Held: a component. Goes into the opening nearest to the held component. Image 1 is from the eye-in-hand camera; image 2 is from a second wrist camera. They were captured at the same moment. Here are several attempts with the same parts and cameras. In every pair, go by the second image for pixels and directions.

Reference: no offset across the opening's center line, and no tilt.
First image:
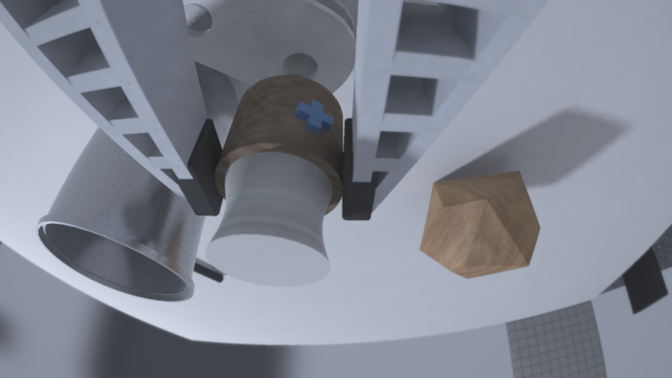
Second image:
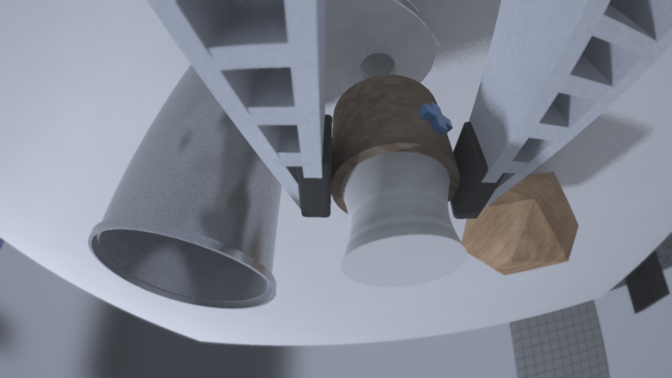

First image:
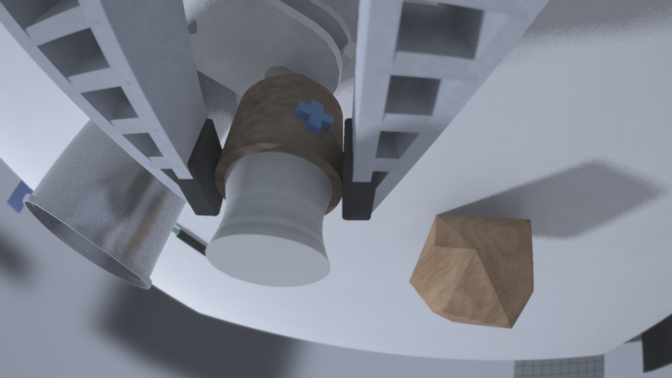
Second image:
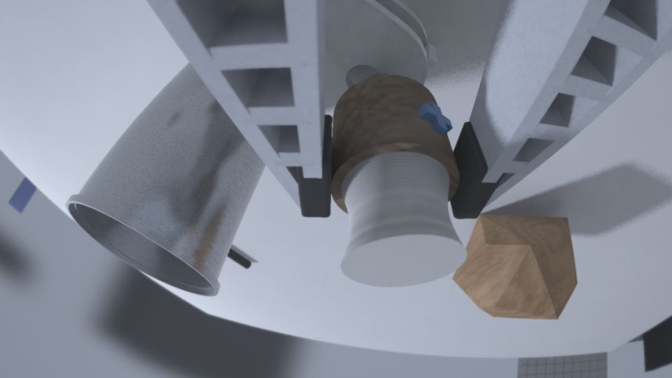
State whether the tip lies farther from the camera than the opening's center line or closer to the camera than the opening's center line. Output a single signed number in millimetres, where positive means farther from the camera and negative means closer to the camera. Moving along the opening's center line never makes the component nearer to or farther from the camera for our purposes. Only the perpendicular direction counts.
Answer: -1
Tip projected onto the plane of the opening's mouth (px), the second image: [382, 83]

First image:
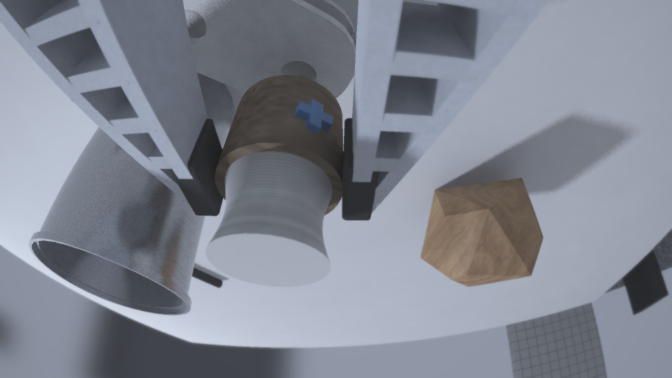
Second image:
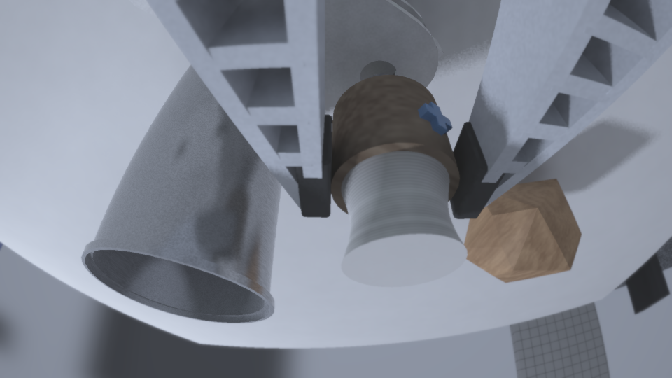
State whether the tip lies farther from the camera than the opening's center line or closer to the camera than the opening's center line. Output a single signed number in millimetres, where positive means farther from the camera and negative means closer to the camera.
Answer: 0
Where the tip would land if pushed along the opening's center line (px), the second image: [379, 77]

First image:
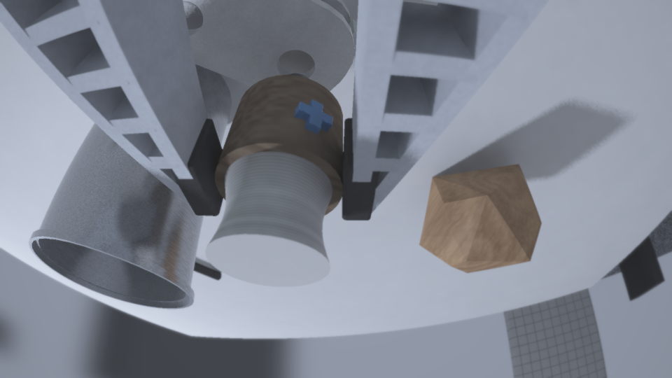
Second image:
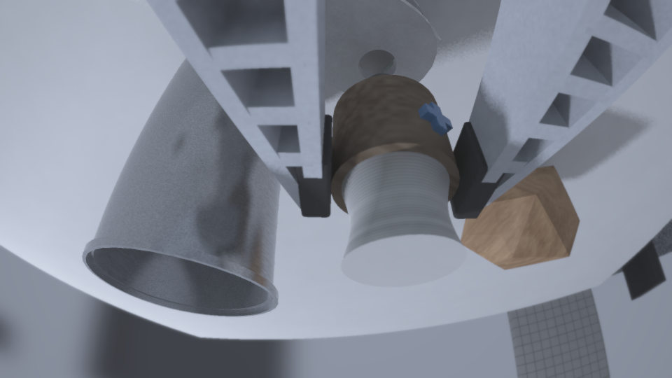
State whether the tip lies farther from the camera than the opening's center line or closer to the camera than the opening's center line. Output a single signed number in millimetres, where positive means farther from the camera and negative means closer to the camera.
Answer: 3
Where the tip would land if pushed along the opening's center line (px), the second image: [378, 72]
